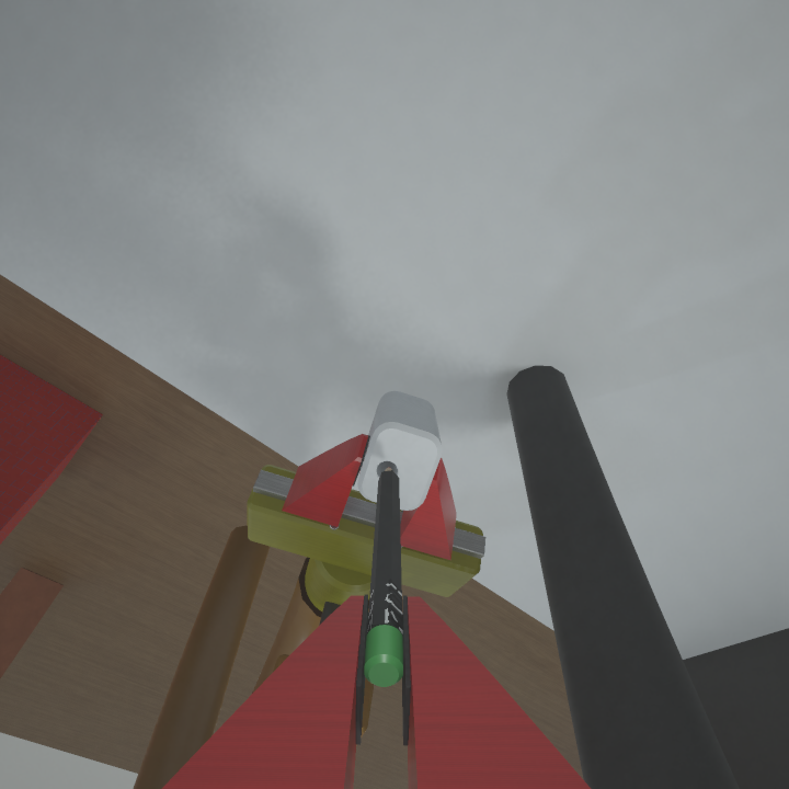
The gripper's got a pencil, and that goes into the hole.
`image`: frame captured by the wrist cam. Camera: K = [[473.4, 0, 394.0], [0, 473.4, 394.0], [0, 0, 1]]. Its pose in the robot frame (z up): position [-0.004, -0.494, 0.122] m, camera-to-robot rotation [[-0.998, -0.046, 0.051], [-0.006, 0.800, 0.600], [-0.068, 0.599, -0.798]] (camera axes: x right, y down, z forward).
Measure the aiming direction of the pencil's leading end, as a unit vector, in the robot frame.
[0.06, 0.37, -0.93]
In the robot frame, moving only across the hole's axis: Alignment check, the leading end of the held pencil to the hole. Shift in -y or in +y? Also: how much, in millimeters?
3 mm +y
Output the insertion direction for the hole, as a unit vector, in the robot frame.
[0.04, 0.37, -0.93]
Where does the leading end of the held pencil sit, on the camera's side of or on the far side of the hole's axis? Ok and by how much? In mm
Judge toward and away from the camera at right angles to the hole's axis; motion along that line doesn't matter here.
4 mm to the camera's side
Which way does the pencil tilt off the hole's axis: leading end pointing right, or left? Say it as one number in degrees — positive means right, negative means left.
-1.4
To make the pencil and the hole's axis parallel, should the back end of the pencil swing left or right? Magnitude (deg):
1.4 deg left
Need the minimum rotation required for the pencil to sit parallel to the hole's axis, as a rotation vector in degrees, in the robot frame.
[0, 1, 0]
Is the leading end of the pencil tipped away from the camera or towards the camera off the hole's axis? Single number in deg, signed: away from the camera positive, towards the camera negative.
0.4
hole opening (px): (387, 471)
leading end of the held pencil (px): (389, 467)
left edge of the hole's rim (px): (376, 470)
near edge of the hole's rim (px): (387, 461)
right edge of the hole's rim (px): (397, 472)
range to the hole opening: 19.1 cm
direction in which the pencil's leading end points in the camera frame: [0.00, -0.26, 0.96]
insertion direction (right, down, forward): [0.02, -0.27, 0.96]
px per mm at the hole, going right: 2.5
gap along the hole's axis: 4 mm
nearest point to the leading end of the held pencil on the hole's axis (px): (386, 476)
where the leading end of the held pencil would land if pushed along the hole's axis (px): (389, 462)
